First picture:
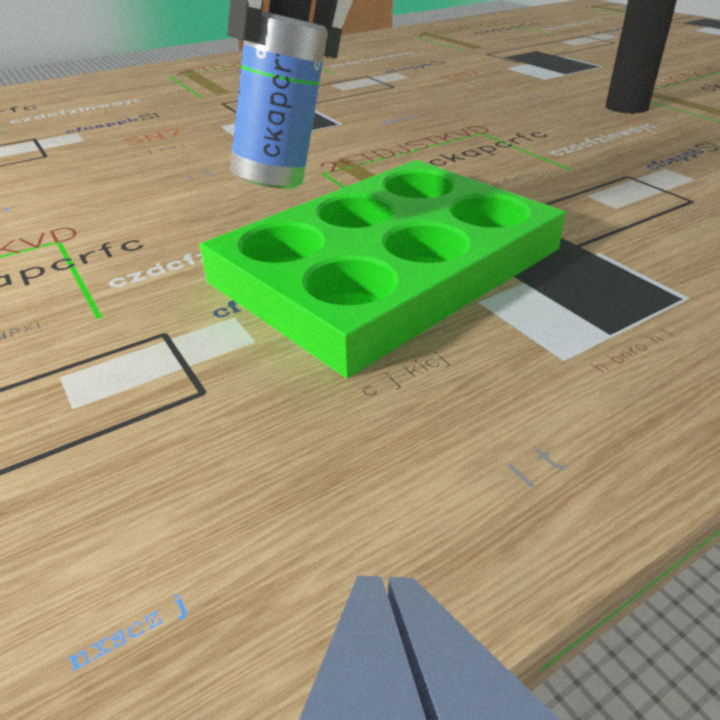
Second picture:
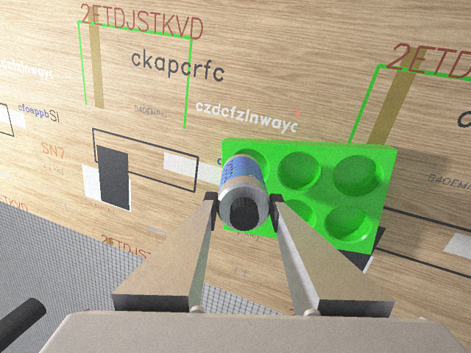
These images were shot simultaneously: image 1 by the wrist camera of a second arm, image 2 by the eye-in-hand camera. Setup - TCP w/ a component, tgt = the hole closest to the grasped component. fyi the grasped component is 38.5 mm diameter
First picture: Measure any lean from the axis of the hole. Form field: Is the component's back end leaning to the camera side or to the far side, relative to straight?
The back end leans 8° to the far side.

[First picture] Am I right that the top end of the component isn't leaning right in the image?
No

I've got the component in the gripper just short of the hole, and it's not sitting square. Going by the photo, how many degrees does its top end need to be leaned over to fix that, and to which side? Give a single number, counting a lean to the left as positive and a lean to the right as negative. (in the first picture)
14°

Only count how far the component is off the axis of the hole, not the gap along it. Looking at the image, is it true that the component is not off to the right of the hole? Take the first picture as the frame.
Yes

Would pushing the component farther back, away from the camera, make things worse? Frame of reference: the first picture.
Yes

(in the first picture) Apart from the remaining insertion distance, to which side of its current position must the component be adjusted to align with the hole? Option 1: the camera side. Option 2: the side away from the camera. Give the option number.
1

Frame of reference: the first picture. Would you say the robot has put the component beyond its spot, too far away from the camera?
Yes
